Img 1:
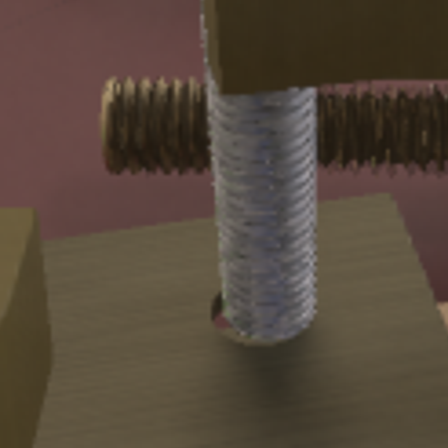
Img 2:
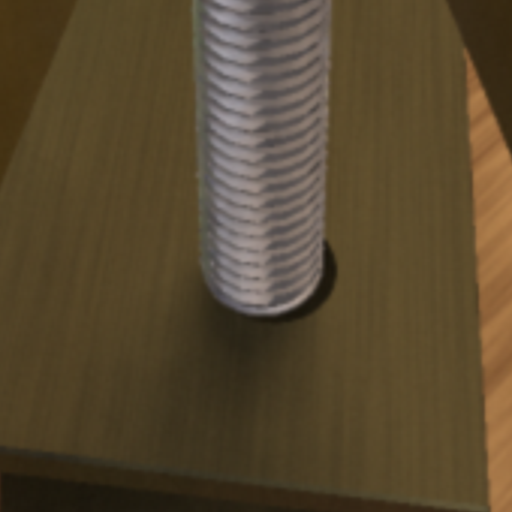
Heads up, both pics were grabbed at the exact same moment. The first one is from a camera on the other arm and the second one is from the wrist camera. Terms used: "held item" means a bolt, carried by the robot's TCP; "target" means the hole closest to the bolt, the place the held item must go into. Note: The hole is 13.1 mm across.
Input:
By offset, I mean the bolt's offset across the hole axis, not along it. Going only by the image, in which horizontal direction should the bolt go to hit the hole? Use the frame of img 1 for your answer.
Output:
Leftward
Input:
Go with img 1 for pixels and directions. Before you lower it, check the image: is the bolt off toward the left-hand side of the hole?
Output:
No
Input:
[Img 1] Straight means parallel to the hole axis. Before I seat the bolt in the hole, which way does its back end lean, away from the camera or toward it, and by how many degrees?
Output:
Toward the camera, by 5.6 degrees.
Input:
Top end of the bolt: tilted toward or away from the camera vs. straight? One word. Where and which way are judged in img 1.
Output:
toward
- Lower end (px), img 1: [269, 309]
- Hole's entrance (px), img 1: [261, 309]
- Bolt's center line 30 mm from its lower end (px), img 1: [262, 128]
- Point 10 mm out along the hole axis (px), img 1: [259, 249]
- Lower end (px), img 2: [261, 267]
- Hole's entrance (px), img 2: [270, 264]
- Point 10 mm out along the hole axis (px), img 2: [281, 197]
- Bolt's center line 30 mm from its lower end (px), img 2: [261, 39]
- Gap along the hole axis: 0.7 mm
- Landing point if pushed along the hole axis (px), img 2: [261, 271]
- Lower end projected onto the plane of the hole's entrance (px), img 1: [270, 313]
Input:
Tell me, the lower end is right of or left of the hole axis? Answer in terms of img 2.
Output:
Left
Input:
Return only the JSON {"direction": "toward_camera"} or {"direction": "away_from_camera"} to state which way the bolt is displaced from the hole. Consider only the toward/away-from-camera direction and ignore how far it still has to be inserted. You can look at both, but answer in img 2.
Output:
{"direction": "toward_camera"}
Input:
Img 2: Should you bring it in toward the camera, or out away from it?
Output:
Out away from it
